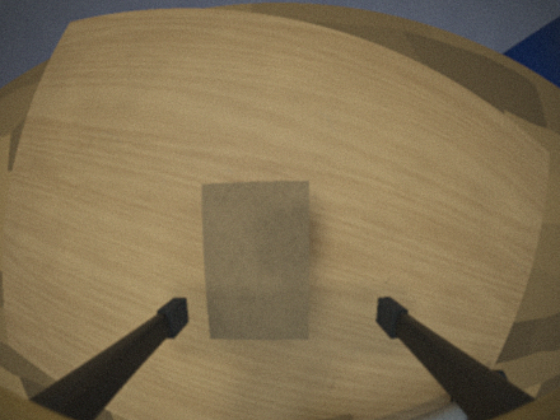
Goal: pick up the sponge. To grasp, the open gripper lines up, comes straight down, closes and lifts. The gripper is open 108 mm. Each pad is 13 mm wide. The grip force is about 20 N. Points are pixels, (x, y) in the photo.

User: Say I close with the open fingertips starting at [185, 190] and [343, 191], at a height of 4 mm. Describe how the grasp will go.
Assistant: It's held firmly, and lifts cleanly.
